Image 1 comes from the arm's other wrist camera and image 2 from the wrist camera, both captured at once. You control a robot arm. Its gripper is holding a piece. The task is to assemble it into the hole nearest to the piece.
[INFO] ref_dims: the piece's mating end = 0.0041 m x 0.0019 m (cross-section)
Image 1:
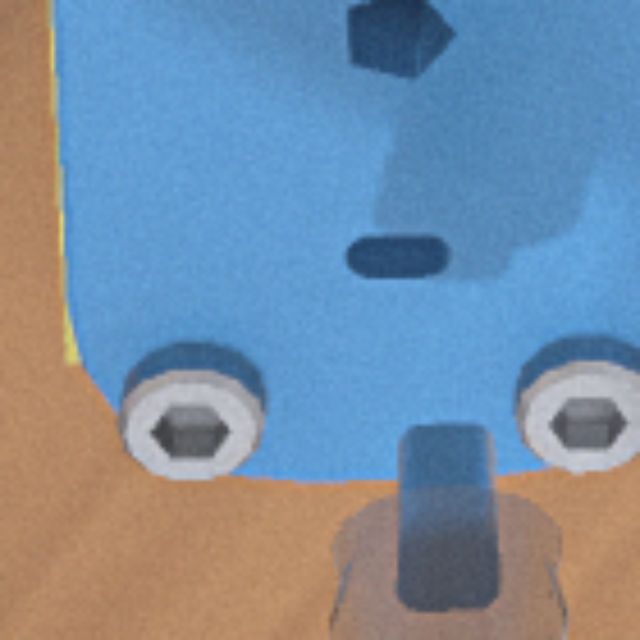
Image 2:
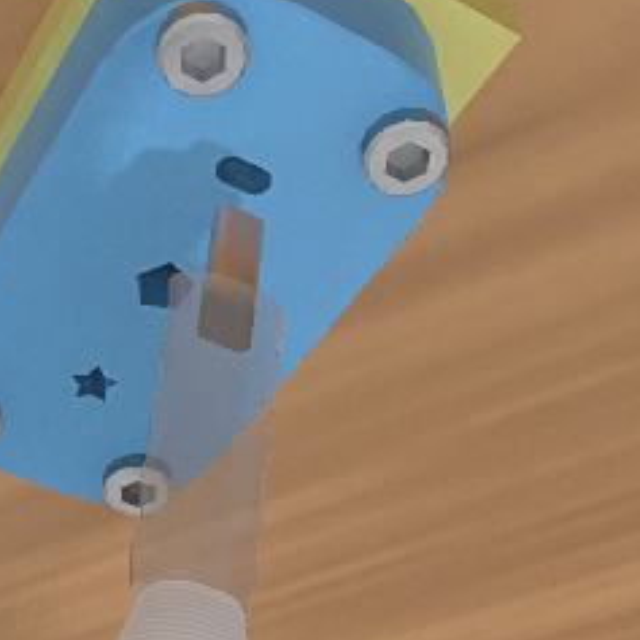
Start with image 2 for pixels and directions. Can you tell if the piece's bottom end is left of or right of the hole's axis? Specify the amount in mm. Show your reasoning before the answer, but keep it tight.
Leading end at (239, 218), hole at (243, 175)
Gap along the axis ≈ 8.6 mm
Pushed straight in, it lands at (234, 143)
Its miss has a component of 7.0 px left
Scale that way ≈ 13.31 px/mm
Offset = 7.0 / 13.31 = 0.5 mm
Final answer: left, 0.5 mm

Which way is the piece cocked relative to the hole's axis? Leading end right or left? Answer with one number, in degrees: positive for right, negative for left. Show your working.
Leading end at (239, 218)
30 mm back along its center line: (190, 590)
If it were straight, that would be at (262, 535)
The difference has a component of 78.0 px left
At about 15.8 px/mm, that's 78.0 / 15.8 = 4.9 mm
Its rear end leans asin(4.9 / 30) = 9° that way, so its leading end points right
Final answer: 9

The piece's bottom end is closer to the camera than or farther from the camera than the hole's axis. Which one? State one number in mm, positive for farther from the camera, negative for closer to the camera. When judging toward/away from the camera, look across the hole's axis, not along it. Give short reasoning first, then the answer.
Image 2: leading end at (239, 218), hole at (243, 175)
Image 1: leading end at (446, 443), hole at (398, 256)
Let g be the gap along the axis, d the offset away from image 2's camera, and s the offset to the right in image 2
s ≈ -0.5 mm
In image 2 it looks 2.8 mm out along the axis: 0.6 g + 0.8 d = 2.8
In image 1 it looks 7.4 mm out along the axis: 0.68 g - 0.58 d + 0.44 s = 7.4
Solving: g = 8.7 mm, d = -3.0 mm
Final answer: -3.0

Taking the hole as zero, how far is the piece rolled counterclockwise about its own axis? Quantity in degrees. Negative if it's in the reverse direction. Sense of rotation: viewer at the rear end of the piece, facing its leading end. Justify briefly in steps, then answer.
Across its leading end, its midline runs from (215, 206) to (263, 229)
Matched to the hole, that would run from (215, 206) to (263, 229)
So it's rolled about 0°
Final answer: 0

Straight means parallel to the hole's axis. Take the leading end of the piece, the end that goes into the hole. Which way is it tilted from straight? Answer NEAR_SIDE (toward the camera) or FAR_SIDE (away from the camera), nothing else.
NEAR_SIDE

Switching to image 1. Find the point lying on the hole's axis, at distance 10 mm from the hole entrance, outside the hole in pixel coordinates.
(393, 431)

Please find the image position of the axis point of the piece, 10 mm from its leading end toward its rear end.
(448, 584)

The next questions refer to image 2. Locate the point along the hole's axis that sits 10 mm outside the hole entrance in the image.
(250, 263)

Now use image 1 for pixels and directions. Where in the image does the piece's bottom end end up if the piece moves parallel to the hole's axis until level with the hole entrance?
(447, 292)

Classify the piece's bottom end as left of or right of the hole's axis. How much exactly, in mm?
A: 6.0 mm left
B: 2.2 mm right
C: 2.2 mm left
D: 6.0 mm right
B

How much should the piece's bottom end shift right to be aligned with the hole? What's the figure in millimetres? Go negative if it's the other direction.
-2.2
